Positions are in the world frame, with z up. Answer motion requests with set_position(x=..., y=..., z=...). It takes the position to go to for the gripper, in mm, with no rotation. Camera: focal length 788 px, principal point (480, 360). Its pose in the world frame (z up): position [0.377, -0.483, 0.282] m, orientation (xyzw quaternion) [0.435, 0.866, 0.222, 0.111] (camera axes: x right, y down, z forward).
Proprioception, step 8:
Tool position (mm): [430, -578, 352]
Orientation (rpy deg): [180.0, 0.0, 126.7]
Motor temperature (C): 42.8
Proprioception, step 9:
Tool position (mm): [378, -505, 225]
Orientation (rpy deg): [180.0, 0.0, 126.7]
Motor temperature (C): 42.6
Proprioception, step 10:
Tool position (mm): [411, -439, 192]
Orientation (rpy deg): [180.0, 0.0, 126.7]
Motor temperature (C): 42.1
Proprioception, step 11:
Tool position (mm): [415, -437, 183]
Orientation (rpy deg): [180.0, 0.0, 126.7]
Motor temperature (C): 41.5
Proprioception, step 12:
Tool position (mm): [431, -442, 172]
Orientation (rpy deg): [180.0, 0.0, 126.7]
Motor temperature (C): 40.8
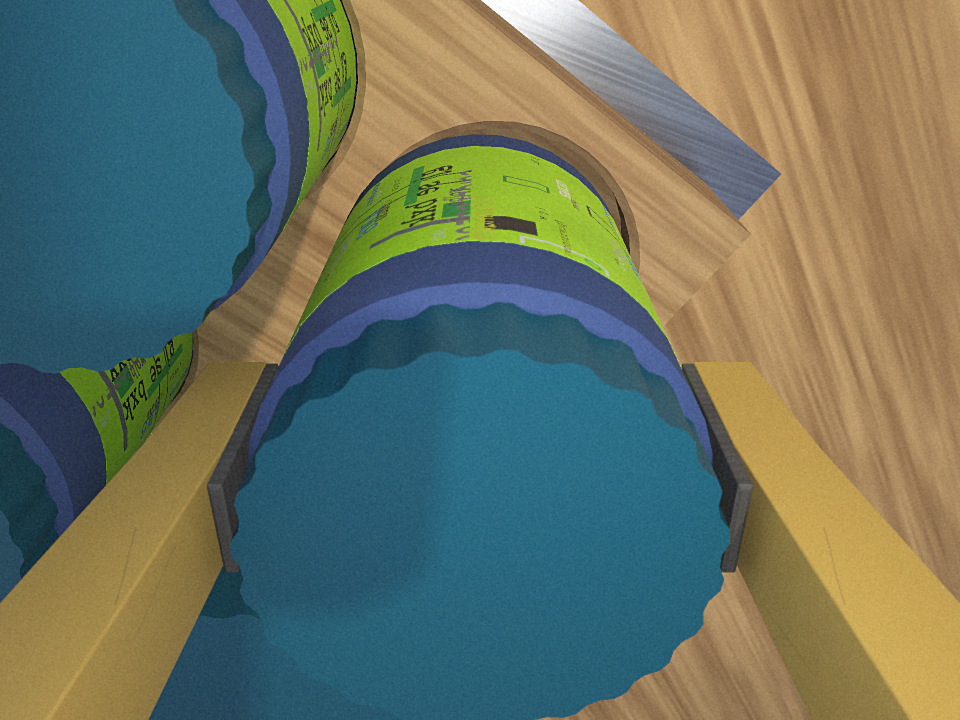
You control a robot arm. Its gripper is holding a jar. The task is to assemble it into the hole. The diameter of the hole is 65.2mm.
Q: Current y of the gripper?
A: -442
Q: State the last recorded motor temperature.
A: 40.8 C
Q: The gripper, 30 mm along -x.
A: set_position(x=401, y=-442, z=172)
